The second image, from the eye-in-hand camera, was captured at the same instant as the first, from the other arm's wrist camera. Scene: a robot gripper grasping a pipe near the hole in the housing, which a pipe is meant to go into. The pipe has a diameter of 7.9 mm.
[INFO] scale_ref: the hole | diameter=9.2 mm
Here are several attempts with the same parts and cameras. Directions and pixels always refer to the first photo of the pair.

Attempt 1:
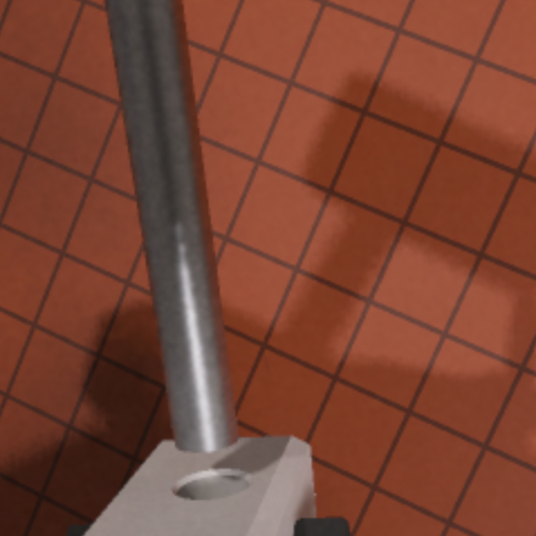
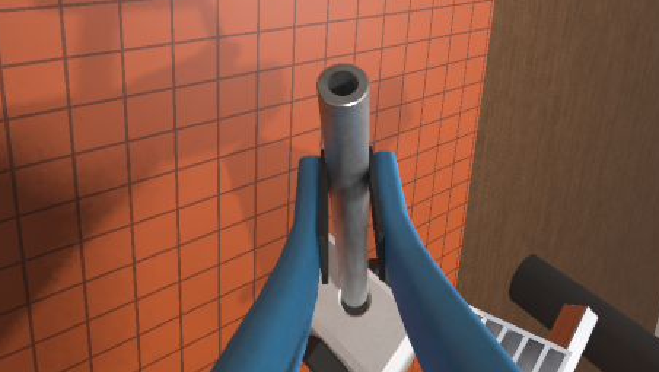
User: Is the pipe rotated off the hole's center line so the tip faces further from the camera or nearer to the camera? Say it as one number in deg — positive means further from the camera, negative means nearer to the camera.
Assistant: 0

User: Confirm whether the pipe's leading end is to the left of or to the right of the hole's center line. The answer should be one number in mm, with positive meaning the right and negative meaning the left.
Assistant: 0.0
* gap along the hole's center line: 5.7 mm

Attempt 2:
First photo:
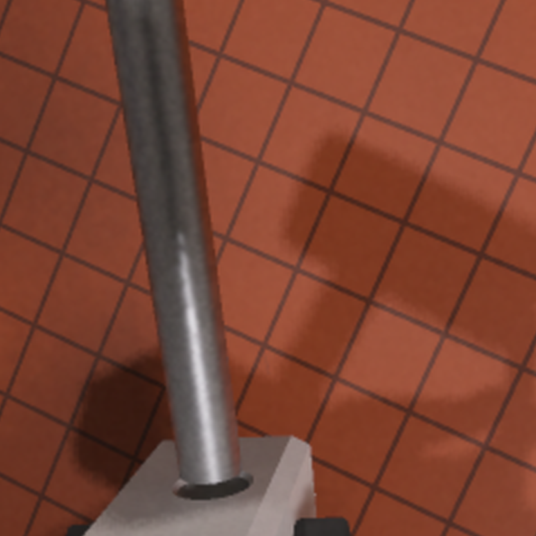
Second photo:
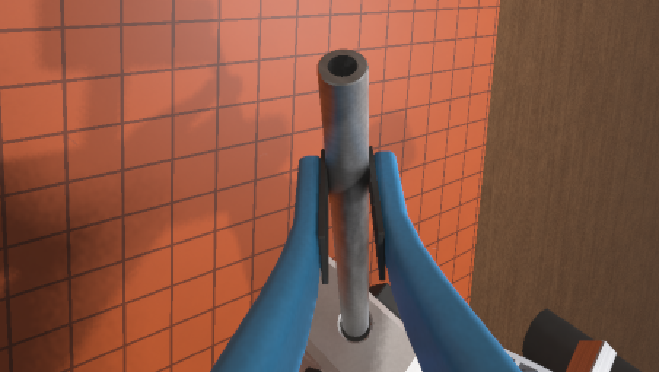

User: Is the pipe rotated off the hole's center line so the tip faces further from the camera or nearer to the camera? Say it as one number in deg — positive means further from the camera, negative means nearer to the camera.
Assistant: 0

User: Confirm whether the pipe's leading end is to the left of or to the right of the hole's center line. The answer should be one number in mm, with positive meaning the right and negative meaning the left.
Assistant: 0.0
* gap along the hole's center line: 1.6 mm

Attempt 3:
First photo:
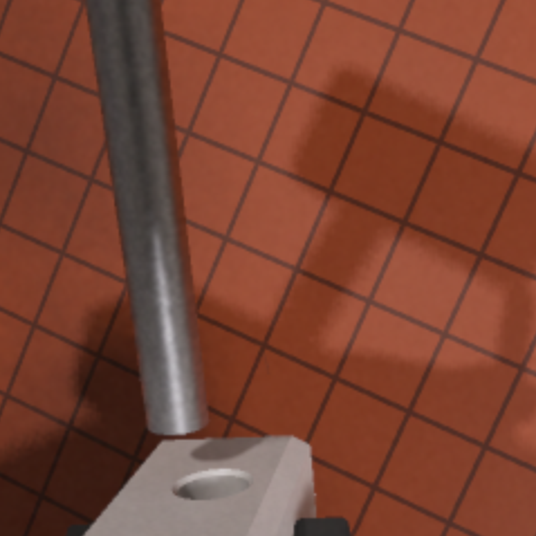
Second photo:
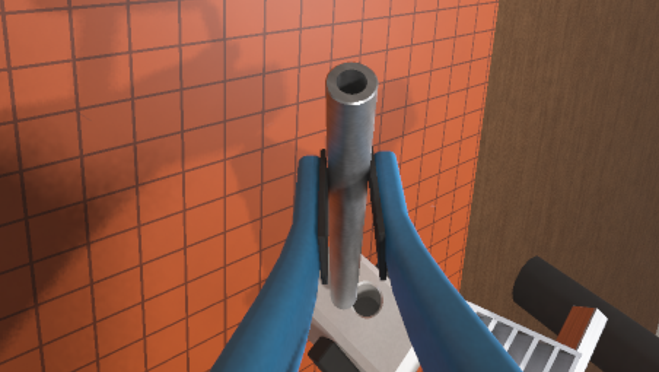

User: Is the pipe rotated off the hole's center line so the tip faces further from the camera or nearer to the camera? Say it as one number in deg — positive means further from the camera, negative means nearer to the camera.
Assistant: 2

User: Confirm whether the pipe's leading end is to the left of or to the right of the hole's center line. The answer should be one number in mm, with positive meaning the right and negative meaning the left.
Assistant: -3.2
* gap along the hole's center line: 6.6 mm

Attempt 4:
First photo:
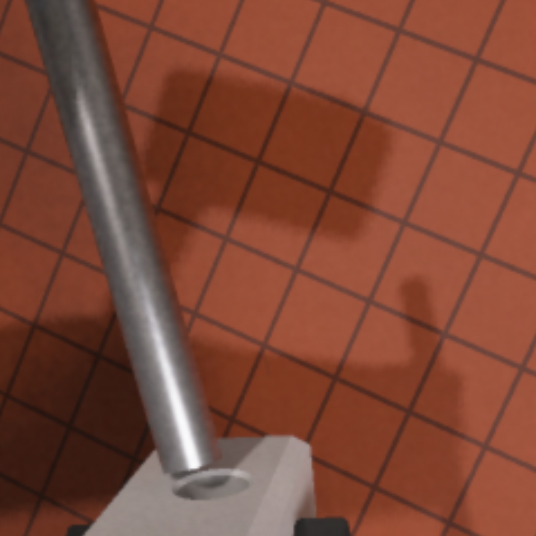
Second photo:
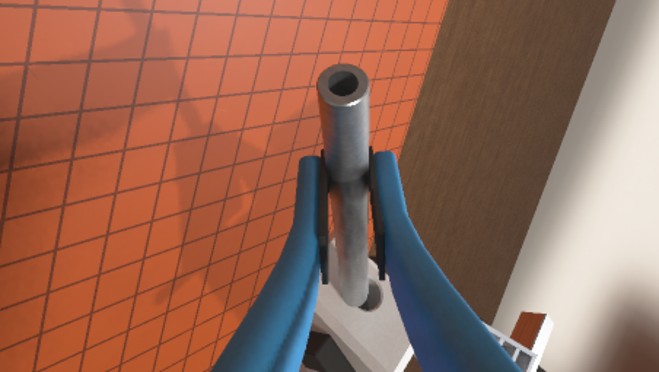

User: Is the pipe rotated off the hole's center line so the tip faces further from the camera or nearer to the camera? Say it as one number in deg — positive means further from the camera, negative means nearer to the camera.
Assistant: -14

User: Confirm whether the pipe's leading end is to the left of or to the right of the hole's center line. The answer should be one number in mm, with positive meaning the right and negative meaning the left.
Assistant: -2.2
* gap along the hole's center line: 1.5 mm

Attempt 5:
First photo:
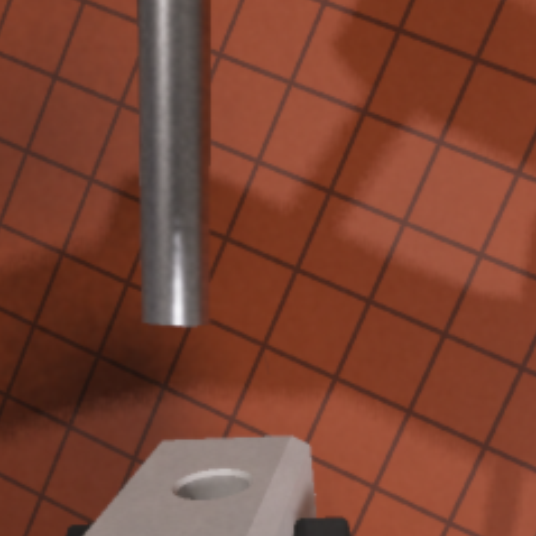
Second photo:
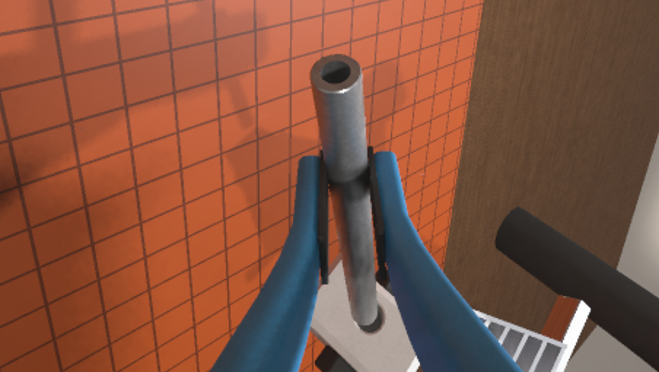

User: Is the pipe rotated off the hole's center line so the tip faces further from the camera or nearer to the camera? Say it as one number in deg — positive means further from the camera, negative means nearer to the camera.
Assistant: -6

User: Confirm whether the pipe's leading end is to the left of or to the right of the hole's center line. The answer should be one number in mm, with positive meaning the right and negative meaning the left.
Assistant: -1.7
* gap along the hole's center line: 20.5 mm

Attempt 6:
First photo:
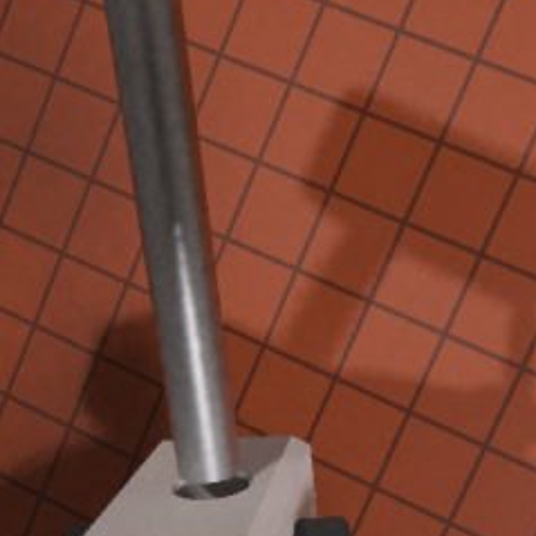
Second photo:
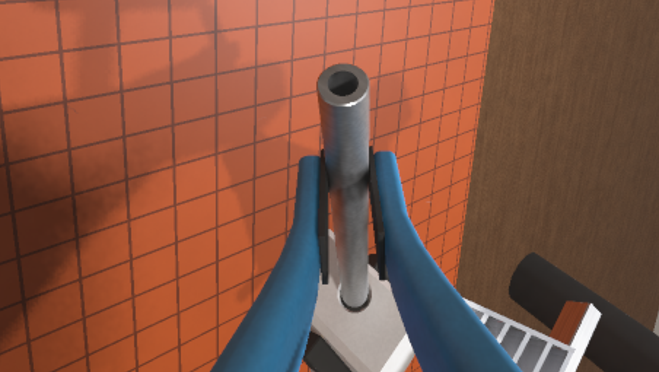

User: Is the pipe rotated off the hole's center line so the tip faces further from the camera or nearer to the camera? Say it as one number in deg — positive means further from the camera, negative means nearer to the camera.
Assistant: 0

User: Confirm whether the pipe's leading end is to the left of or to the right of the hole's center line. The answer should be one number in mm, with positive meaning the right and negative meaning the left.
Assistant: -0.1
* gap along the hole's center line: 1.7 mm
